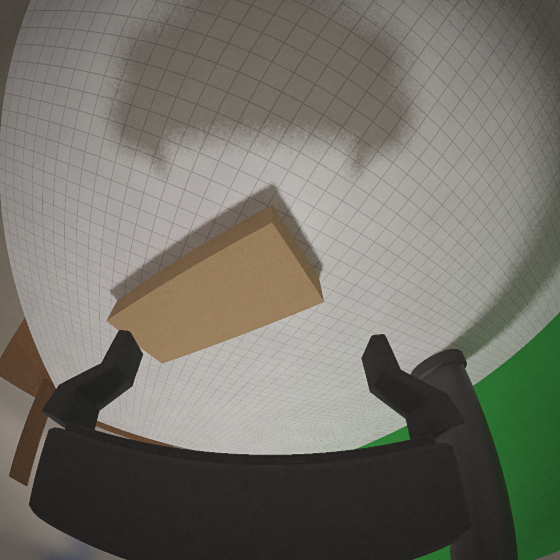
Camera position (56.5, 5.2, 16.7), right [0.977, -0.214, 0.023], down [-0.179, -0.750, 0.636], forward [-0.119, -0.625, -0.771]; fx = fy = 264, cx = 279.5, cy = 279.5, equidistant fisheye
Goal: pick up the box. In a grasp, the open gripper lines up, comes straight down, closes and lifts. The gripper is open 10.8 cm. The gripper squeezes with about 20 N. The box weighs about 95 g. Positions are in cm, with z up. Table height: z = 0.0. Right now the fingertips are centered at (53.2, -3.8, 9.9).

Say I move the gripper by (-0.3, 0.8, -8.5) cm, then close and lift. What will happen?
It slips out as the fingers close.
